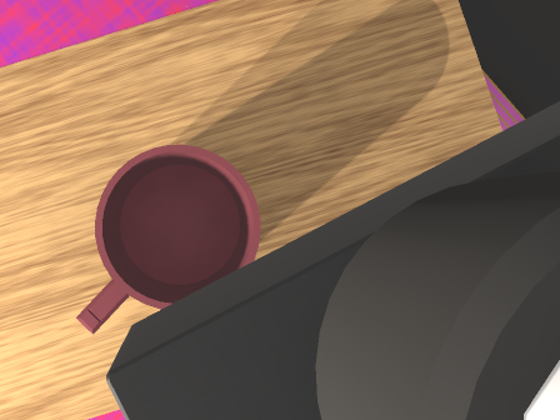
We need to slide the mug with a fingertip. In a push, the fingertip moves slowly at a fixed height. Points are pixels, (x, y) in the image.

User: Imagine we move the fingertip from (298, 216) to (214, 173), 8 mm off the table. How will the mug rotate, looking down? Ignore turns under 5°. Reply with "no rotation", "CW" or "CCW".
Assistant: CCW
